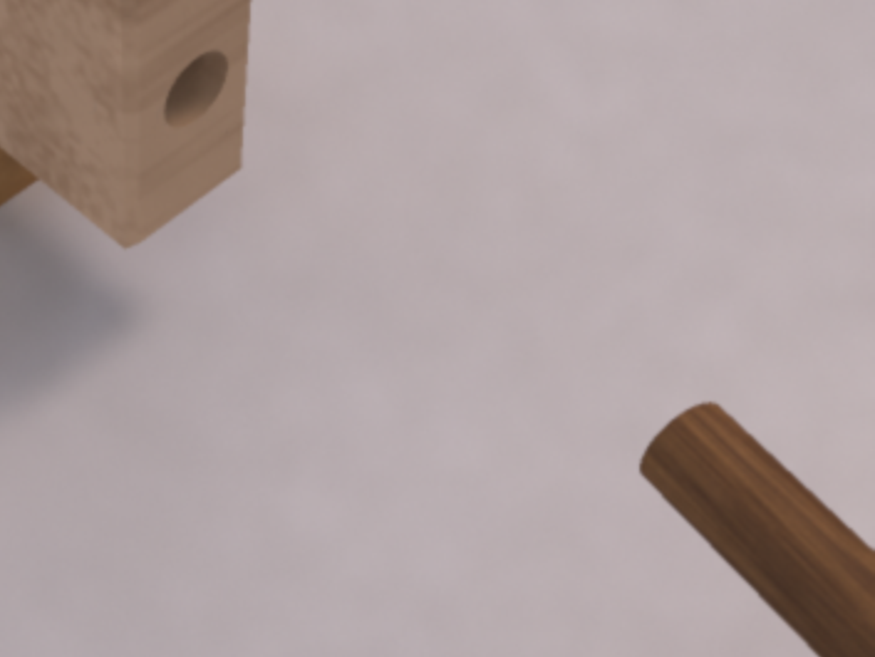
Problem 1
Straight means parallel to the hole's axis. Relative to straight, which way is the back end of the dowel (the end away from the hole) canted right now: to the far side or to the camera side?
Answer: Camera side

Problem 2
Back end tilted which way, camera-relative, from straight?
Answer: Toward the camera.

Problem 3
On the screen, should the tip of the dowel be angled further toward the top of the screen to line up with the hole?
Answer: No

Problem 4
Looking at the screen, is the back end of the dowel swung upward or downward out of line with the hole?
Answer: downward
